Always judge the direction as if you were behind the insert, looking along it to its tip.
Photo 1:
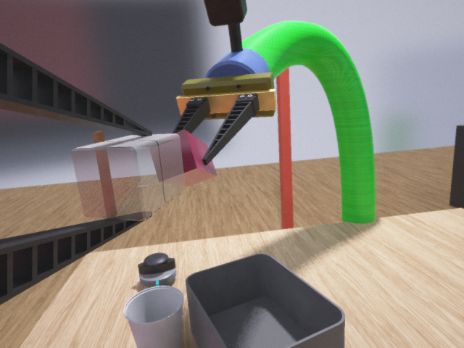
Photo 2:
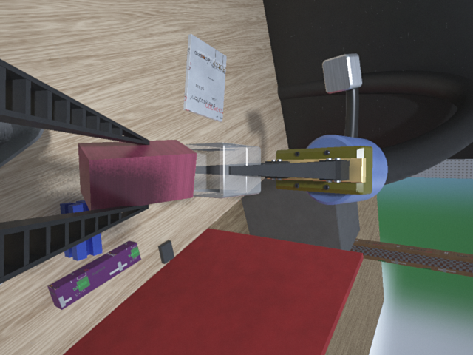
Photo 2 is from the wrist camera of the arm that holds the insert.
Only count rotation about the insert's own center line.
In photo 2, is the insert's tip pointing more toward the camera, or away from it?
Away

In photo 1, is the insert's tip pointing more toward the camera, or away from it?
Toward

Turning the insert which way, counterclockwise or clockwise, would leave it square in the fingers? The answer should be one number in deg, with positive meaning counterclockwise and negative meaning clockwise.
21
